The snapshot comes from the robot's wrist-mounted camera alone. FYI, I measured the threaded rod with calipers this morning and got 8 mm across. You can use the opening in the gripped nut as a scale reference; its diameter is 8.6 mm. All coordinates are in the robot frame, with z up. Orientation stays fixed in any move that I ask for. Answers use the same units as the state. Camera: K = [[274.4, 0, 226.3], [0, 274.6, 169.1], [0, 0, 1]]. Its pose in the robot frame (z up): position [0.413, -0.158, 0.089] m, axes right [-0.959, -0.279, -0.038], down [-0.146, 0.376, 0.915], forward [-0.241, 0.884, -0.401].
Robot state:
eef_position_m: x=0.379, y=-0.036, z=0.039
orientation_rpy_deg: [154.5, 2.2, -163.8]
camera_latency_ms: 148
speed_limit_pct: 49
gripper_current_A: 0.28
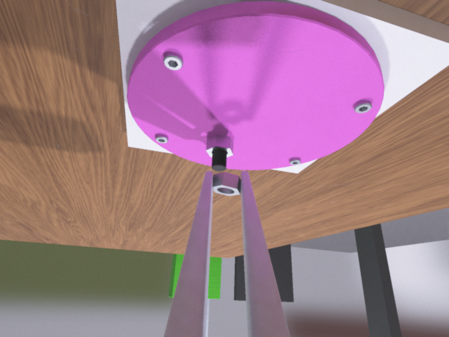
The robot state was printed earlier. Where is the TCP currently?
x=0.379, y=-0.036, z=0.039
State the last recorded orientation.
[154.5, 2.2, -163.8]
